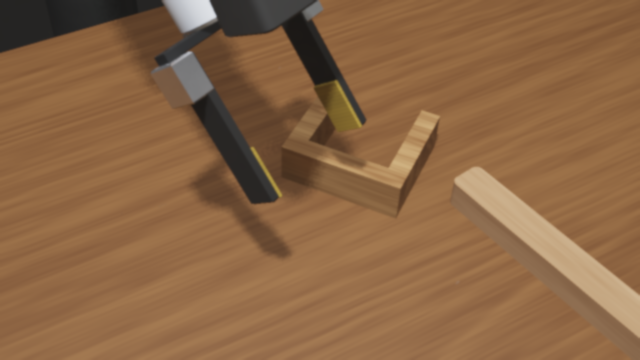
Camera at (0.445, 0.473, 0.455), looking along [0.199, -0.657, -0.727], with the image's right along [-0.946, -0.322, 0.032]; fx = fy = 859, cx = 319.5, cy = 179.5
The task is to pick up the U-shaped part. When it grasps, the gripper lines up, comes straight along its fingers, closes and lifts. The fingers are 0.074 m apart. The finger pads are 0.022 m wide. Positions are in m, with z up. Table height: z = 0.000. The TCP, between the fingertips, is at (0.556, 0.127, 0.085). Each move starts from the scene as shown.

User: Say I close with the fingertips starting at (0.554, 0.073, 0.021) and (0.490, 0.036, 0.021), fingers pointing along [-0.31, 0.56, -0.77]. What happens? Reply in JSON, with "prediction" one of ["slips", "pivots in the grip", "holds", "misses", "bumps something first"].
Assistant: {"prediction": "bumps something first"}

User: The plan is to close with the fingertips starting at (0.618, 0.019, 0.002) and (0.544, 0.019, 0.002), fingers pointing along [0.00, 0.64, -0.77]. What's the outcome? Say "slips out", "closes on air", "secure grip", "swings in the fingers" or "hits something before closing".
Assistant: hits something before closing

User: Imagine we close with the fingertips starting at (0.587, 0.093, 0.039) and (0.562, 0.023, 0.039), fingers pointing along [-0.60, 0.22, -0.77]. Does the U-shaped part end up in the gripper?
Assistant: No.

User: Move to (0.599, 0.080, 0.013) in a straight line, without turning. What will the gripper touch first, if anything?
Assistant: The U-shaped part

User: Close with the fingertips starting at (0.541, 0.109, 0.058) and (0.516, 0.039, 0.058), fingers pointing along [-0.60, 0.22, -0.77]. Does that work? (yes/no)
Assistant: no
